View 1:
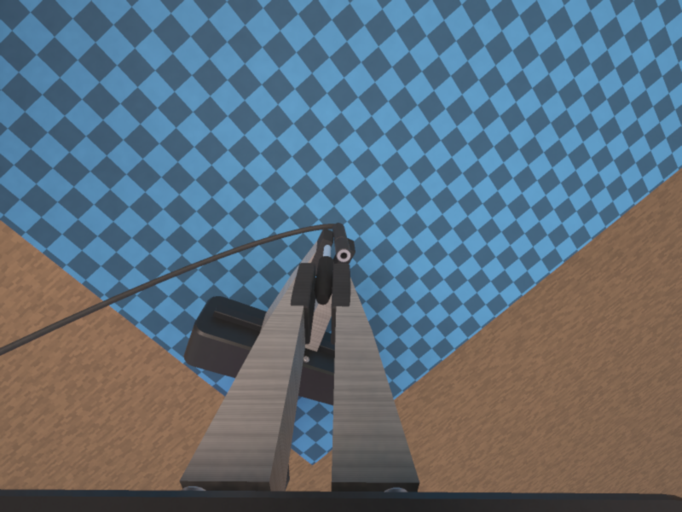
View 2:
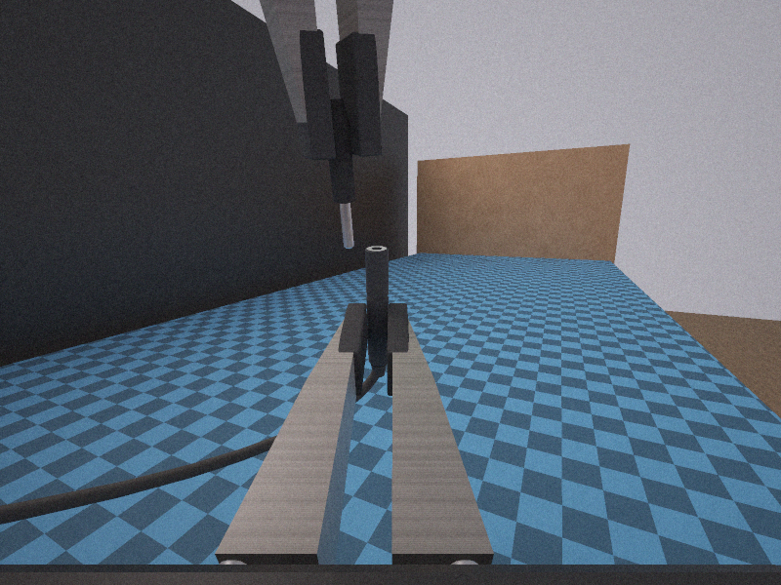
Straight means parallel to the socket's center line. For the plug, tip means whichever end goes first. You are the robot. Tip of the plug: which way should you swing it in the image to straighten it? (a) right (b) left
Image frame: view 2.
b
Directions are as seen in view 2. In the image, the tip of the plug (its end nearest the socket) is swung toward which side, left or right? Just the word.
right
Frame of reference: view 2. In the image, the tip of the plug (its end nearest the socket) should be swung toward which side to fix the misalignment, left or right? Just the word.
left
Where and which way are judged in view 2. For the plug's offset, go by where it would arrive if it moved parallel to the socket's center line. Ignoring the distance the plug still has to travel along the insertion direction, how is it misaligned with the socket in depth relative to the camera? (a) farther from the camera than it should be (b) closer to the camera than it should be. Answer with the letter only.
a
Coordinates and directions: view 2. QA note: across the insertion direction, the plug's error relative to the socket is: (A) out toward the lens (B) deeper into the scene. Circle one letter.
B
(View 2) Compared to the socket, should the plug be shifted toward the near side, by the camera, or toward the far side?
Toward the near side, 1.8 mm.
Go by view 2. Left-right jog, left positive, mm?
-10.7 mm
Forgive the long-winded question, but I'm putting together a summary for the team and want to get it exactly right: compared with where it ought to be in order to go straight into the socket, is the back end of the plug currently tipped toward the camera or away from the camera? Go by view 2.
Toward
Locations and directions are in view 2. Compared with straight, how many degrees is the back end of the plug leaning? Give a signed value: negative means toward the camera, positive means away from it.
-5°
